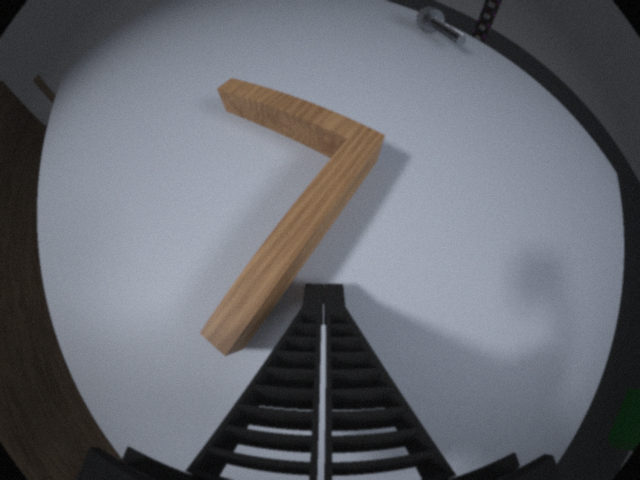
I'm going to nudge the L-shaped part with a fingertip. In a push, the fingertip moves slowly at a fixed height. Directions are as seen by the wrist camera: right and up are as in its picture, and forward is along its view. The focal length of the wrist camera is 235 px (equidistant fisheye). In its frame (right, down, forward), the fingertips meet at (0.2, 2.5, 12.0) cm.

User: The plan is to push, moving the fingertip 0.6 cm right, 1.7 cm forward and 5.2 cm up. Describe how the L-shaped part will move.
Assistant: It slides along with almost no turn.
